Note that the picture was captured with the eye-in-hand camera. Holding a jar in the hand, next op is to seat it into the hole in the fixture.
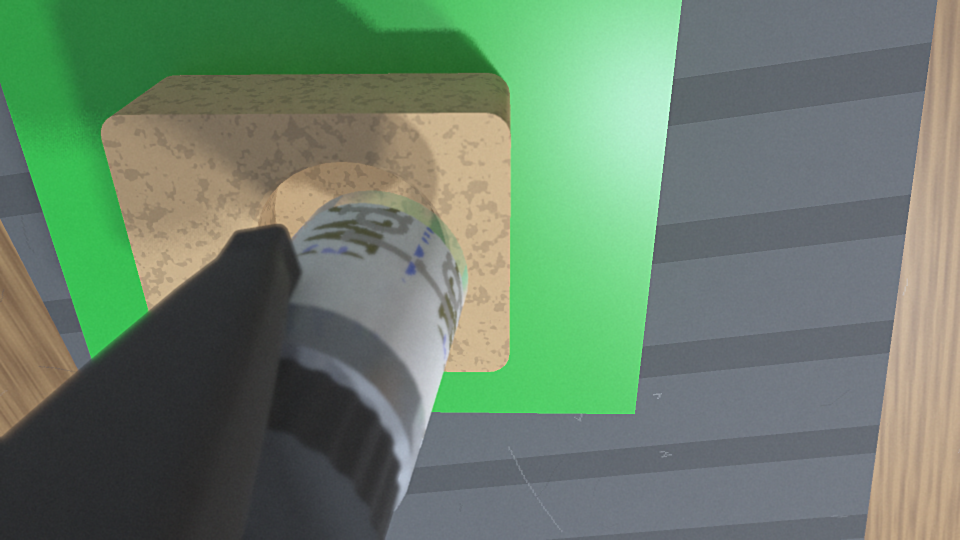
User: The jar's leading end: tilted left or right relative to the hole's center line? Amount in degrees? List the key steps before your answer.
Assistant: Leading end at (383, 268)
50 mm back along its center line: (294, 432)
If it were straight, that would be at (332, 447)
The difference has a component of 41.1 px left
At about 7.32 px/mm, that's 41.1 / 7.32 = 5.6 mm
Its back end leans asin(5.6 / 50) = 6° that way, so its leading end points right
Final answer: Right, 6°

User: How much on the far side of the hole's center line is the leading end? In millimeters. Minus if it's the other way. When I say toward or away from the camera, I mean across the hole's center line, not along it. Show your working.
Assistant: Leading end at (383, 268), hole at (350, 253)
Gap along the axis ≈ 23.8 mm
Pushed straight in, it lands at (398, 215)
Its miss has a component of 50.2 px toward the camera
Scale that way ≈ 3.88 px/mm
Offset = 50.2 / 3.88 = 12.9 mm
Final answer: -12.9
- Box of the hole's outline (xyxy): [255, 164, 445, 331]
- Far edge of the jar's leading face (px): (362, 328)
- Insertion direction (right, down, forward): [0.04, -0.50, 0.87]
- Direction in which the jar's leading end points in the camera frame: [0.14, -0.45, 0.88]
